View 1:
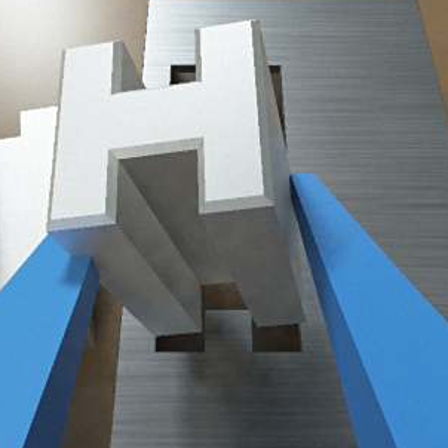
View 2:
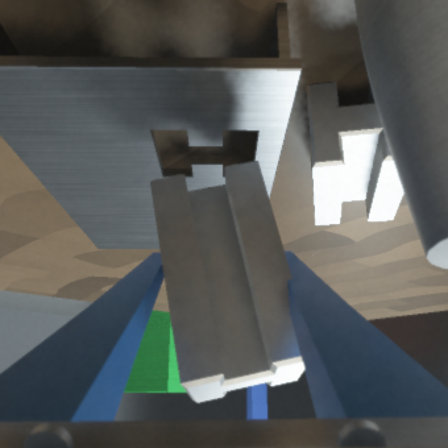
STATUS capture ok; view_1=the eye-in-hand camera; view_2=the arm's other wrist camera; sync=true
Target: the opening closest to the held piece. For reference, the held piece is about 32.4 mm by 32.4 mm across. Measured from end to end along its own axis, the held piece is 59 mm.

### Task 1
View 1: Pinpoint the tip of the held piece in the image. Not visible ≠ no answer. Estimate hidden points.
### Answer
x=227, y=258

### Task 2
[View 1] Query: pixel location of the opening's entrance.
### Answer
x=227, y=285

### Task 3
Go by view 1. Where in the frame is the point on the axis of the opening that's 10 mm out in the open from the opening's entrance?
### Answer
x=228, y=265

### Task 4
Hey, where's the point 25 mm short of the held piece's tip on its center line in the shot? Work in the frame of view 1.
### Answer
x=203, y=212

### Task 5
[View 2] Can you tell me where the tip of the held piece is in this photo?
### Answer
x=207, y=195

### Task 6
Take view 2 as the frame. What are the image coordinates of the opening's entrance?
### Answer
x=206, y=155

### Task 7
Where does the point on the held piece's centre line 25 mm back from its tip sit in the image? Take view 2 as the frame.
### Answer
x=222, y=265

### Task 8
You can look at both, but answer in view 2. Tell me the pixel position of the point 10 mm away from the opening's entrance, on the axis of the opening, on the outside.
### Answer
x=206, y=182

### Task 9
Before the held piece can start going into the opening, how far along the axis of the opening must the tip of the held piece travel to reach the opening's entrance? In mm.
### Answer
15.0 mm

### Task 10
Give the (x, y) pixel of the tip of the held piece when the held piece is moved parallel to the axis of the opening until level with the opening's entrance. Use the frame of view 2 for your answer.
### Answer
x=207, y=154

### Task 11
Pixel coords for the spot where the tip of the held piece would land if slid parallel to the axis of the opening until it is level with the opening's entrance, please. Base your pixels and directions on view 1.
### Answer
x=226, y=288

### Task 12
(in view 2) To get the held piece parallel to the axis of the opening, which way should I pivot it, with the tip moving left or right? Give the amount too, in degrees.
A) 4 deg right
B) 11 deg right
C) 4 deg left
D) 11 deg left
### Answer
B

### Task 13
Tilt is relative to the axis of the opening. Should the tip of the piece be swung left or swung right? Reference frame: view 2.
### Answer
It should be swung right.

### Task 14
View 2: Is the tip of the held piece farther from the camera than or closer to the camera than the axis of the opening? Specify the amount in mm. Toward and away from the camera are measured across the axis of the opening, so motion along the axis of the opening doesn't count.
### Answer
1.0 mm closer

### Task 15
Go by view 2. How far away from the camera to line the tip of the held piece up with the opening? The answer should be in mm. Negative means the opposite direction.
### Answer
1.0

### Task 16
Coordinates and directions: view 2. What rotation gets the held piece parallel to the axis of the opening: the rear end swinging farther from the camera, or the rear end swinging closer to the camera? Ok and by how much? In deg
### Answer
8 deg farther

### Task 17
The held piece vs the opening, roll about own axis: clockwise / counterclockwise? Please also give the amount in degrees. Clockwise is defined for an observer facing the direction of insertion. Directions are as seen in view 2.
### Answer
1 deg counterclockwise
